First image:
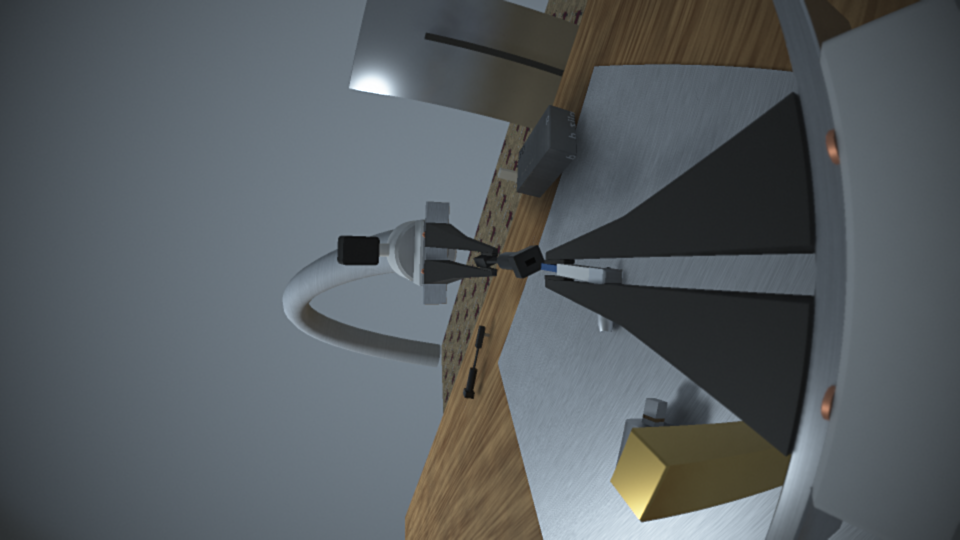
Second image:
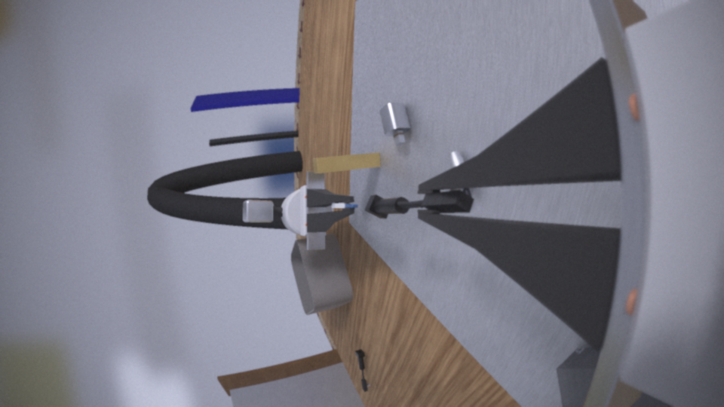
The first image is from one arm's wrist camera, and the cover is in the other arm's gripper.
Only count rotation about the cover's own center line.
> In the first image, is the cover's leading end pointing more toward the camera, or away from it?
Toward

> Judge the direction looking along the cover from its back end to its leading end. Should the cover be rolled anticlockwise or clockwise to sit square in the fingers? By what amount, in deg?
Anticlockwise, 25°

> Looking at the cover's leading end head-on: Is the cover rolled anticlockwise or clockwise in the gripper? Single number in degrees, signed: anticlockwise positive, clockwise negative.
25

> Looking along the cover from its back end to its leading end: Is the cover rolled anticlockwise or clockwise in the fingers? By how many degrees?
Clockwise, 25°
